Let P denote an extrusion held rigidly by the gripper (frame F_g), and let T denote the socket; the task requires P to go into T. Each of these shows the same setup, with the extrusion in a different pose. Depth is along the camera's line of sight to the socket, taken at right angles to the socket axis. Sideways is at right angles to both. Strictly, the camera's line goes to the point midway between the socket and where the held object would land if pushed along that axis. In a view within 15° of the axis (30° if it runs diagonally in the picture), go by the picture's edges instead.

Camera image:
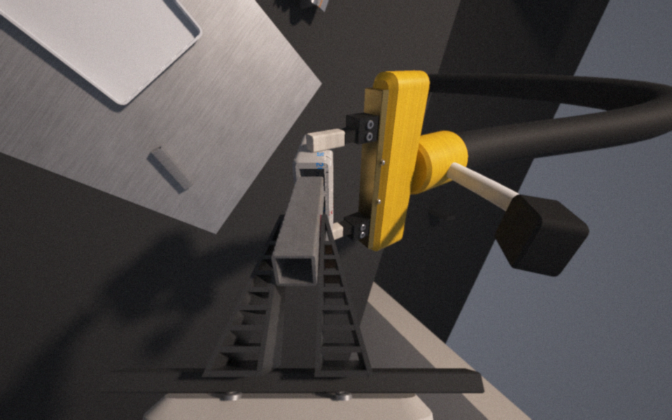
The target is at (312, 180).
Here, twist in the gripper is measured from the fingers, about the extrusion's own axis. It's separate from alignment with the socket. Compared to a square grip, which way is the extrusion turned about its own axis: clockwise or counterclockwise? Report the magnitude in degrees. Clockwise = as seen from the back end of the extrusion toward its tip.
0°
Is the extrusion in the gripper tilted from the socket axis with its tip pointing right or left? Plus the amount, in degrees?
0°
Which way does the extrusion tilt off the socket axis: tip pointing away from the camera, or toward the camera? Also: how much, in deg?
0°
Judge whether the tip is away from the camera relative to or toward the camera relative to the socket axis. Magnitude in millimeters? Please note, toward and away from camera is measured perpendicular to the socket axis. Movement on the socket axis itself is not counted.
0.0 mm
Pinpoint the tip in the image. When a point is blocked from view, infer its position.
(310, 188)
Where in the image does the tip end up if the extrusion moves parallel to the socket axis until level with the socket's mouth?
(312, 180)

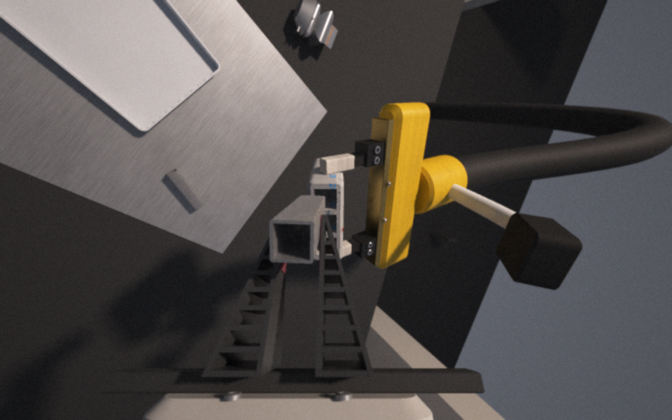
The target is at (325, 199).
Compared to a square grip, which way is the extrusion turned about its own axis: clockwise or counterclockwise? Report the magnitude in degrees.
2° clockwise
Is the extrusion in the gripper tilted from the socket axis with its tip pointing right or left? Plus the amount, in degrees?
3° right
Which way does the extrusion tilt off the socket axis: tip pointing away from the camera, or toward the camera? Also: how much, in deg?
16° away
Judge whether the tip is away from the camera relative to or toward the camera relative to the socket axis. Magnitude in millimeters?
2.3 mm toward
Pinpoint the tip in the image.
(312, 207)
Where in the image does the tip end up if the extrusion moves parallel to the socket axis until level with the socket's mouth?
(315, 194)

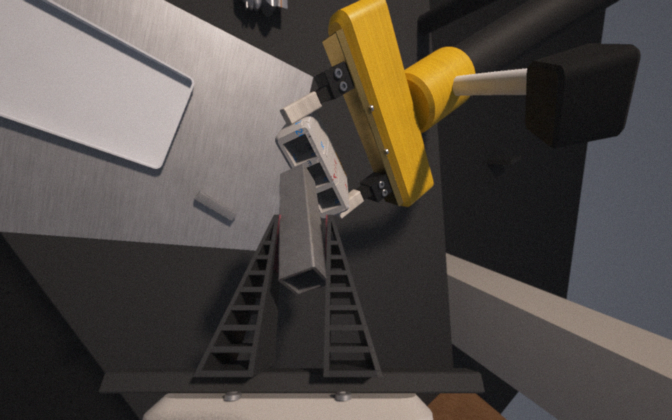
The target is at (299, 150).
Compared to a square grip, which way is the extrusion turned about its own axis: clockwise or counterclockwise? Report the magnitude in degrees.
22° counterclockwise
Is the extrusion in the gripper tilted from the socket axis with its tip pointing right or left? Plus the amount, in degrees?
13° left
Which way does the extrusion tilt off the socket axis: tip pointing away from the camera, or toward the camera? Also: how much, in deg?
8° toward
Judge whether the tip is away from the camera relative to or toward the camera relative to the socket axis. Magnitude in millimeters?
9.1 mm away
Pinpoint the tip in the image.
(297, 178)
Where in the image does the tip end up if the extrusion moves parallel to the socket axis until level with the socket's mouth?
(301, 166)
